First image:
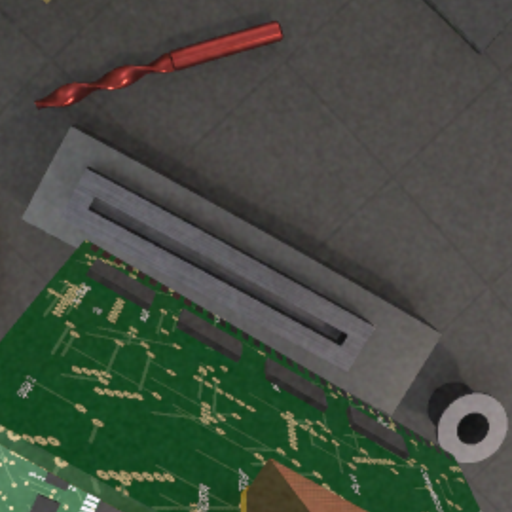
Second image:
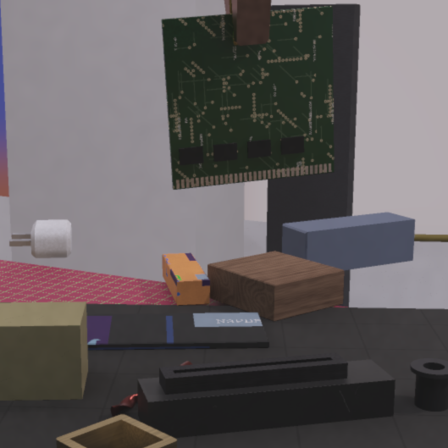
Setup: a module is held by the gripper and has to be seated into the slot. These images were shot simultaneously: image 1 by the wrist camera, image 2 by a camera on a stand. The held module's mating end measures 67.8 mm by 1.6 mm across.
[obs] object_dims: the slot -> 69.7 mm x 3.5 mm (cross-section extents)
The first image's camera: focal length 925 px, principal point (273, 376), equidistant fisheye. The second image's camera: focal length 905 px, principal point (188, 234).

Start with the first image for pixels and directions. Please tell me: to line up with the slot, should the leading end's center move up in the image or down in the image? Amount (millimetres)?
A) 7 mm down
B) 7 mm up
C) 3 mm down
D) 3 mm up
C
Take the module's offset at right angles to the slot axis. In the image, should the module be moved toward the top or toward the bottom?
Bottom
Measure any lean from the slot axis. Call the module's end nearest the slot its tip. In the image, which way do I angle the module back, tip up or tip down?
Tip down
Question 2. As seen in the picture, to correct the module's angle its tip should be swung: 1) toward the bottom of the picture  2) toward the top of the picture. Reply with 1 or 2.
1
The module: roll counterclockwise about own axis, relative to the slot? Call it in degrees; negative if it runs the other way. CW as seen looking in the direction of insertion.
-1
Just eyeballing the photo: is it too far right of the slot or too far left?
It's too far right.
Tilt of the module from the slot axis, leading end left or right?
Right
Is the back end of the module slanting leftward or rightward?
It slants leftward.
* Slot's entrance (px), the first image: (221, 273)
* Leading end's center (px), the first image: (275, 355)
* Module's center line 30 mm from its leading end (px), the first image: (282, 431)
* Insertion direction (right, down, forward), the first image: [-0.14, -0.31, 0.94]
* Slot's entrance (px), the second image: (254, 365)
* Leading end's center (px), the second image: (254, 180)
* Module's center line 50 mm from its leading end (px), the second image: (249, 56)
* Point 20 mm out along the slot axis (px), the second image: (254, 319)
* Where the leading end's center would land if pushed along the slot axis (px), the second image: (251, 362)
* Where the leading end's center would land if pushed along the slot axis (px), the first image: (229, 260)
